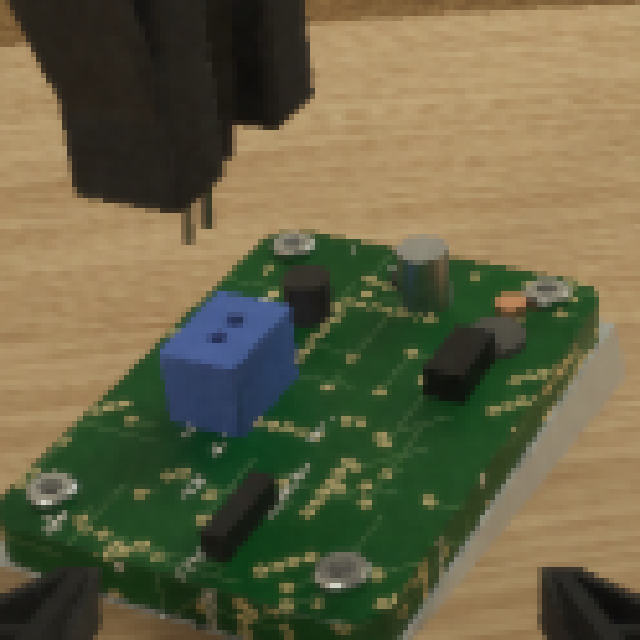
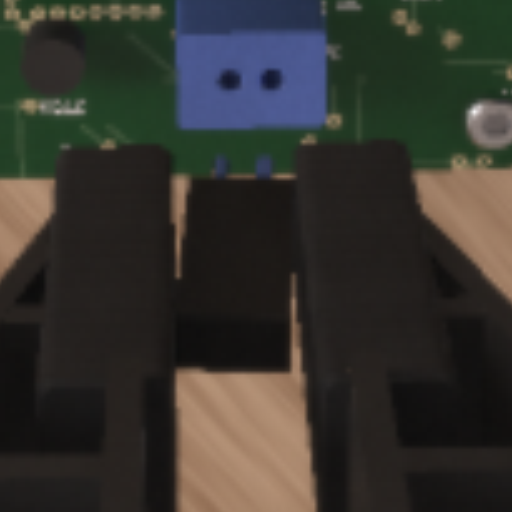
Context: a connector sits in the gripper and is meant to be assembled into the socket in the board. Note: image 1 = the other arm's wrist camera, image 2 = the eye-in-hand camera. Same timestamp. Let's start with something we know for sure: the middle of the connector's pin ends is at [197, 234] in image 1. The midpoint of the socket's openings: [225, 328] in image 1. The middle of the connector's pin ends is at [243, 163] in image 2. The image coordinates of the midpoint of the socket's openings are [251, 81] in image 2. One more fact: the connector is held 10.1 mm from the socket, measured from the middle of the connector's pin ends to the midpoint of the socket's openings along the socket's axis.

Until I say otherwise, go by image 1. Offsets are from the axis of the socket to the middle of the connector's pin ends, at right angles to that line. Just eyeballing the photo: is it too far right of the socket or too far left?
It's too far left.
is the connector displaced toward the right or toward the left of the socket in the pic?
toward the left
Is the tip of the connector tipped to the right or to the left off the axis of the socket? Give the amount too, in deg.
Hard to tell from this view: probably between 11° left and 19° right. I'd look again from closer, or from another side.
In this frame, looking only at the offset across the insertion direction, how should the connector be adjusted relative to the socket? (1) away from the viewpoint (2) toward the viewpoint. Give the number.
2
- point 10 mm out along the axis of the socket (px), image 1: [212, 244]
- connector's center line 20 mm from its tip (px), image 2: [236, 275]
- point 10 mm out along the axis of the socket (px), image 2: [256, 136]
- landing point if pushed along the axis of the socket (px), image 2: [239, 106]
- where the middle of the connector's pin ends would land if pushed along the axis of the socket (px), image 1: [210, 319]
